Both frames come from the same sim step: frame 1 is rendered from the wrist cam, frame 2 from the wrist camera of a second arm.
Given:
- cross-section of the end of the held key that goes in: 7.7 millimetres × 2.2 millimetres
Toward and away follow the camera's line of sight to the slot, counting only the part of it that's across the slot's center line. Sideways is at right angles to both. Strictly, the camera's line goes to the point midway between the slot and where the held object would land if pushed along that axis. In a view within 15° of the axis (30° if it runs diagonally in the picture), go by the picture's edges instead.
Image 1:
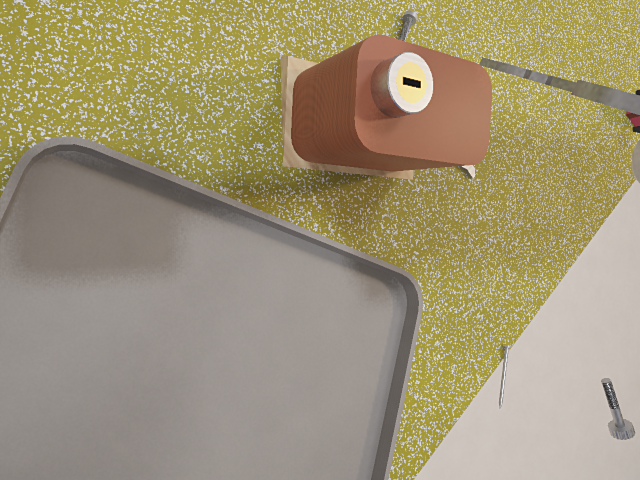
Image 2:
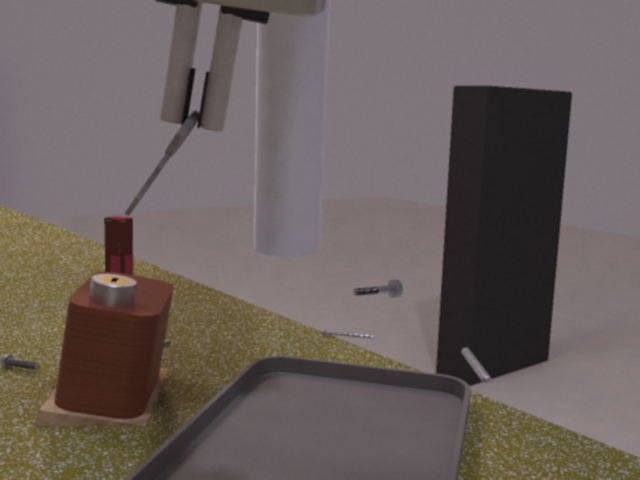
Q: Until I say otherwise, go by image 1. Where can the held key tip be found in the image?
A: x=483, y=61
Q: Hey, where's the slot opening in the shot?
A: x=411, y=82
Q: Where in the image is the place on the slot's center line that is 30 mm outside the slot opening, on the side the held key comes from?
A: x=481, y=59
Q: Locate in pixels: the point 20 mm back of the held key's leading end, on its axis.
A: x=539, y=77
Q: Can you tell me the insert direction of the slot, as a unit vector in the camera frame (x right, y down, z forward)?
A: [-0.51, -0.07, 0.86]
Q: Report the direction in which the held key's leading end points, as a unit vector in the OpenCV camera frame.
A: [-0.43, -0.49, 0.76]
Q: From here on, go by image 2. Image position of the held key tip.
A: x=126, y=214
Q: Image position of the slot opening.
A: x=114, y=279
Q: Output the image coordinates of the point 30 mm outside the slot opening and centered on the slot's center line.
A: x=124, y=216
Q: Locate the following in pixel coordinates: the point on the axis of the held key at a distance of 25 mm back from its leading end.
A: x=157, y=169
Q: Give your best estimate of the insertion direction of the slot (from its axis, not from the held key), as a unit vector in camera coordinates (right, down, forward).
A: [-0.19, 0.97, 0.16]
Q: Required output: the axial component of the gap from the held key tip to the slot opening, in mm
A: 31
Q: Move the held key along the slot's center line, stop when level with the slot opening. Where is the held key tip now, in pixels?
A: x=116, y=280
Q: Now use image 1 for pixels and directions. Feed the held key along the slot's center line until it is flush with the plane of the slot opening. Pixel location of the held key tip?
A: x=409, y=85
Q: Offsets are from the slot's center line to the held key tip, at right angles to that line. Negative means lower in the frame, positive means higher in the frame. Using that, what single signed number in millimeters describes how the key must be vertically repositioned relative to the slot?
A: +1 mm
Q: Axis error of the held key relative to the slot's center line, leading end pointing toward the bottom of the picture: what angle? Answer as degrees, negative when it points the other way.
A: -23
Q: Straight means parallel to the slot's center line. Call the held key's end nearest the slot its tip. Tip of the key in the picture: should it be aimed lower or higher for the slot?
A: lower
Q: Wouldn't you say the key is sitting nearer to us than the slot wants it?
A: Yes
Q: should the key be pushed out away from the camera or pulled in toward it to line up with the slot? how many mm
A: pushed out away from the camera, 1 mm
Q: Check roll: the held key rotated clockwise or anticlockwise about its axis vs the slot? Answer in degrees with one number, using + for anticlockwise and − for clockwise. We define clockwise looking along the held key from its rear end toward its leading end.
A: 0
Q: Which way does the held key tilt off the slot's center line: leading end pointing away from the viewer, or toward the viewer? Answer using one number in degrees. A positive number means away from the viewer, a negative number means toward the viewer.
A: 11
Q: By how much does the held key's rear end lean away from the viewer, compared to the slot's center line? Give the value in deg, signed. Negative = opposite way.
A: -11
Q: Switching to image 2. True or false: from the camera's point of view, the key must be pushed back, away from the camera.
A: True
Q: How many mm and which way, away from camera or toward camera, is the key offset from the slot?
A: 1 mm toward the camera.
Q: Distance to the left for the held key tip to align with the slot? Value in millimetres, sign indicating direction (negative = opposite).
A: 1
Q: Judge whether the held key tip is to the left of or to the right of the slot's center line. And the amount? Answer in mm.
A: 1 mm right
